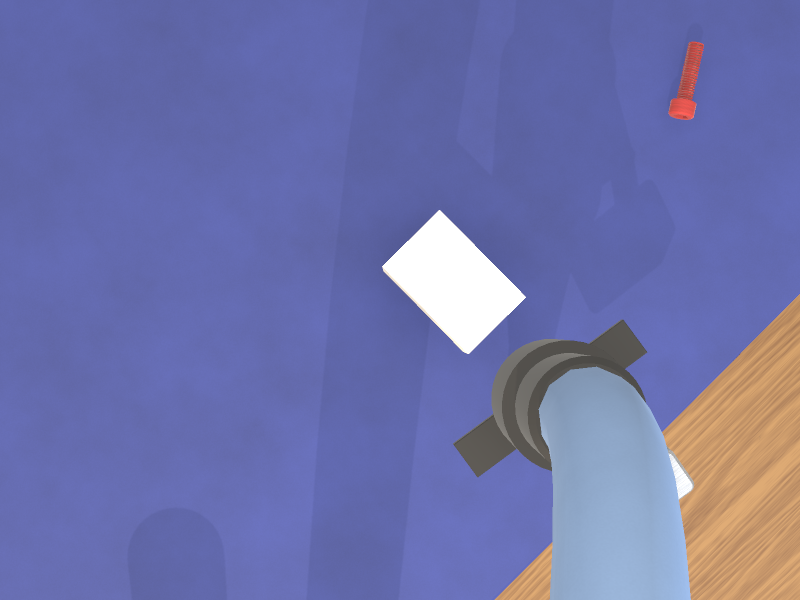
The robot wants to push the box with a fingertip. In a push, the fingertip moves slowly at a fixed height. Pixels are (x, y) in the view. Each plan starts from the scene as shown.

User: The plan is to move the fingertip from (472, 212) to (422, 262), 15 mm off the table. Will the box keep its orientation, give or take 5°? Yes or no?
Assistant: No

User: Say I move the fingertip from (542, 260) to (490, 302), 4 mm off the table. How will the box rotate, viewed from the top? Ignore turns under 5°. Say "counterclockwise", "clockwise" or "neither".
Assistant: clockwise

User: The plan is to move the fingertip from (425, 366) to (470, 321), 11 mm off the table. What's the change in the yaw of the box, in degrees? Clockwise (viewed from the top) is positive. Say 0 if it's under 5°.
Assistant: -33

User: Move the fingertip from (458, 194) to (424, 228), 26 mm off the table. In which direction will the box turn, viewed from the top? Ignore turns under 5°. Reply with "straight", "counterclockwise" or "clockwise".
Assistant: counterclockwise

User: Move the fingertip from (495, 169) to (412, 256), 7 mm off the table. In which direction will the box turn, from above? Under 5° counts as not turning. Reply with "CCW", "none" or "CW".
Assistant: CCW

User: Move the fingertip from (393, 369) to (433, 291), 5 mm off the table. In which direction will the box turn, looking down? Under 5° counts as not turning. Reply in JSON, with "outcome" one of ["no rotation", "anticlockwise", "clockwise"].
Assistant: {"outcome": "clockwise"}

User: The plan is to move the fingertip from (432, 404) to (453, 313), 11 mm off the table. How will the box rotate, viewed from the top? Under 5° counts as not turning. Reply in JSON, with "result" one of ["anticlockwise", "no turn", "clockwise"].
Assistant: {"result": "anticlockwise"}

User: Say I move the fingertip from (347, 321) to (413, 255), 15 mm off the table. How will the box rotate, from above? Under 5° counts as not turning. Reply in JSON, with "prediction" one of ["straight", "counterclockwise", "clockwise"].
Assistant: {"prediction": "clockwise"}

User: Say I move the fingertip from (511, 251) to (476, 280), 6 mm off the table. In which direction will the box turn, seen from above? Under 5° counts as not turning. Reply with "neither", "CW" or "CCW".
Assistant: CW

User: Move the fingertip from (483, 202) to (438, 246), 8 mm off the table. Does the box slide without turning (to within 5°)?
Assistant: No.
